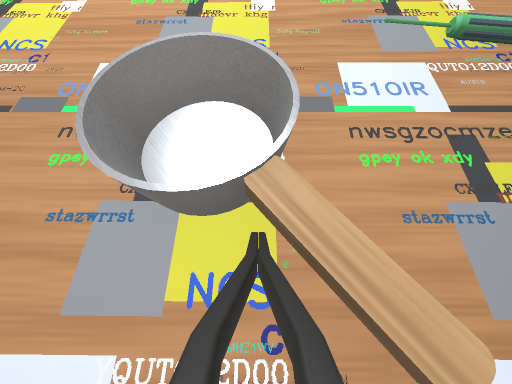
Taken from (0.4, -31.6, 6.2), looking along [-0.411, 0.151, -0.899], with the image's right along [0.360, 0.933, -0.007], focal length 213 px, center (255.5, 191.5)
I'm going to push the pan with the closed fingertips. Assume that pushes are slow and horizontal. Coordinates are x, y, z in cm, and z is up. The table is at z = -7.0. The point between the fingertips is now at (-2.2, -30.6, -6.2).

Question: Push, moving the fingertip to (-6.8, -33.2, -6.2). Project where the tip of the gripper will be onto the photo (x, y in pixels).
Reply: (194, 189)

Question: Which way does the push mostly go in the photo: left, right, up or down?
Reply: left

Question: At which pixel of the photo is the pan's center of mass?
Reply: (210, 140)

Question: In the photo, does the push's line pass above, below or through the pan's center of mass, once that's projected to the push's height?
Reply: Below it

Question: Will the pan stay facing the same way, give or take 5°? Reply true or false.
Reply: false
